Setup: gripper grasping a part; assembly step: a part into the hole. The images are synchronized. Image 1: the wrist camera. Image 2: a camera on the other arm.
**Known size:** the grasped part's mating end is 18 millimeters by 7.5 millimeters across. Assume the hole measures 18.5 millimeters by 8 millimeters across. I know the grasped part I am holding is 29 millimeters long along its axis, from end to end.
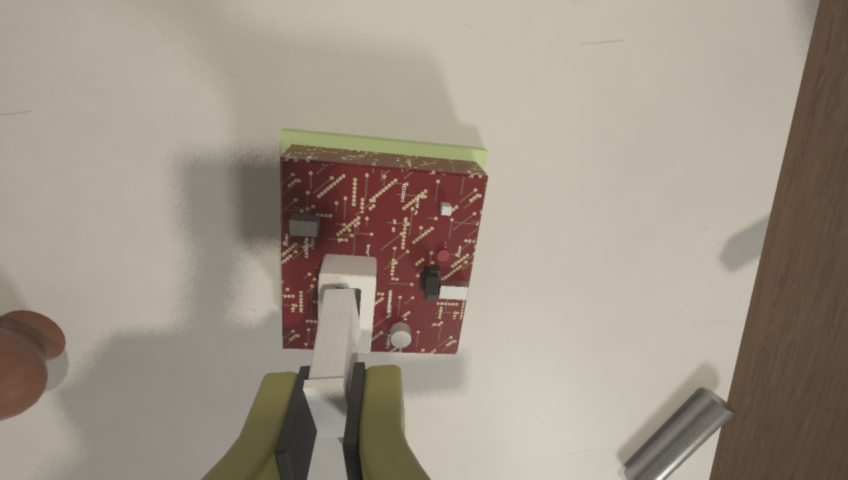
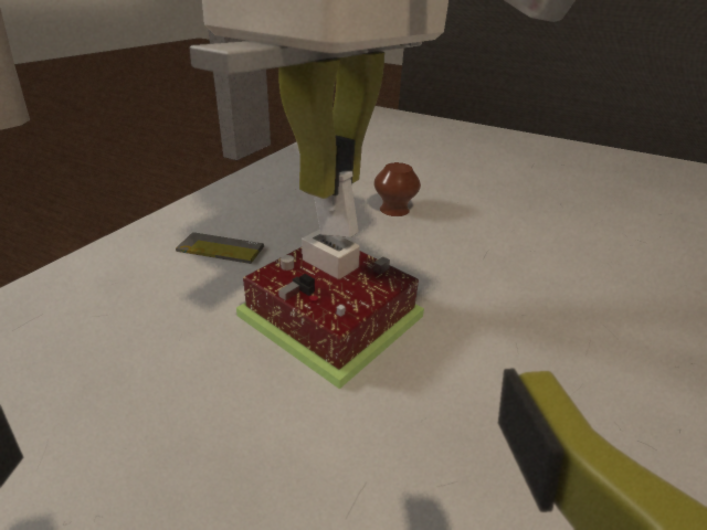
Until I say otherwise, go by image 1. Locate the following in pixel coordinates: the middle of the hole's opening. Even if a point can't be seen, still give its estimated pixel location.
x=345, y=315
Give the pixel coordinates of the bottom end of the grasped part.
x=343, y=312
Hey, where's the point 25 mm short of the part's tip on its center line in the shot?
x=333, y=396
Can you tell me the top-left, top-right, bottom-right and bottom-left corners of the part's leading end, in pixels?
x=324, y=289, x=353, y=287, x=361, y=333, x=334, y=335
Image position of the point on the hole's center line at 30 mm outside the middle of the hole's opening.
x=336, y=390
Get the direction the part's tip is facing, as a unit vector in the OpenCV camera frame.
[-0.05, -0.61, 0.79]
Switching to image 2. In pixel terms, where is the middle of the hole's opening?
x=330, y=241
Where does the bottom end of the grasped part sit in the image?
x=339, y=233
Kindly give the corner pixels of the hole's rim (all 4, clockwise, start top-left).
x=311, y=238, x=322, y=232, x=349, y=245, x=339, y=251
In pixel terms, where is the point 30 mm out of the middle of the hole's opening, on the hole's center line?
x=331, y=186
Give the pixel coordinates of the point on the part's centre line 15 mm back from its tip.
x=334, y=203
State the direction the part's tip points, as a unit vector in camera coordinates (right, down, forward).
[0.14, 0.91, 0.38]
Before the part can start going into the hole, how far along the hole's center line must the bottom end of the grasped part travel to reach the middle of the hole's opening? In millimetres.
6.9 mm
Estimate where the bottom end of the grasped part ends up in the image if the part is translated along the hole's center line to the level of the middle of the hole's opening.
x=339, y=245
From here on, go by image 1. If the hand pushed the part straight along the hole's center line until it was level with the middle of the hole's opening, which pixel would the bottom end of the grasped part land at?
x=345, y=299
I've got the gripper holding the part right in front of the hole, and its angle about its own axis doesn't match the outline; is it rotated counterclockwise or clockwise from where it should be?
It's rotated 9° counterclockwise from where it should be.
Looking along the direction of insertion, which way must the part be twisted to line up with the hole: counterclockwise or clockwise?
clockwise
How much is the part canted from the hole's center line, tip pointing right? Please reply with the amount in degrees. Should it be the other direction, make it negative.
0
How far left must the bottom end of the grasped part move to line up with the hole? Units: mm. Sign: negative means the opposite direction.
-0.6
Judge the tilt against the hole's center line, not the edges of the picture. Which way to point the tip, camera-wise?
Away from the camera.
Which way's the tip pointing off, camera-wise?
Toward the camera.
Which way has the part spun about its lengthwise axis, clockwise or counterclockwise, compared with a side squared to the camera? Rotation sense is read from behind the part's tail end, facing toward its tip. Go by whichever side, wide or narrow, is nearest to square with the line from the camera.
Counterclockwise
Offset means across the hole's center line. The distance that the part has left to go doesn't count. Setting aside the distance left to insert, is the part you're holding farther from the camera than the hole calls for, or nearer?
Nearer
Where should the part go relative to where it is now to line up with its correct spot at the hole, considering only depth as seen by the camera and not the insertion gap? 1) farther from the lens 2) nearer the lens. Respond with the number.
1
